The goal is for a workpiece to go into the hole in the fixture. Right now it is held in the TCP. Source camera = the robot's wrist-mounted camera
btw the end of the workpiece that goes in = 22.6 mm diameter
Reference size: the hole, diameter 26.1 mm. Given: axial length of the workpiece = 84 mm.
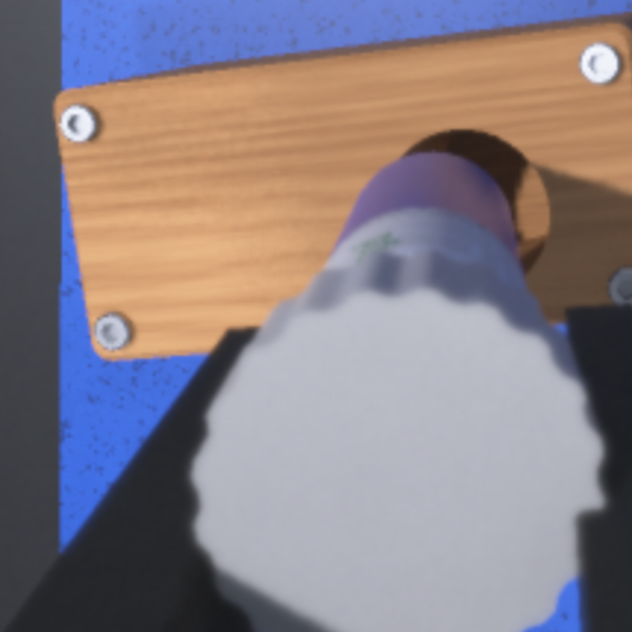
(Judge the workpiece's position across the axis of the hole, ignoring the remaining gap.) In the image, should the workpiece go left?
No
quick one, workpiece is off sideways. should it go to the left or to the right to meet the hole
to the right
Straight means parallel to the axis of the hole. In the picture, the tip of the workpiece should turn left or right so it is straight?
right
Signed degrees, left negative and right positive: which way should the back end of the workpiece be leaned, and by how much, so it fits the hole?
-14°
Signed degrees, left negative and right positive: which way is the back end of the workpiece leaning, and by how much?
+14°
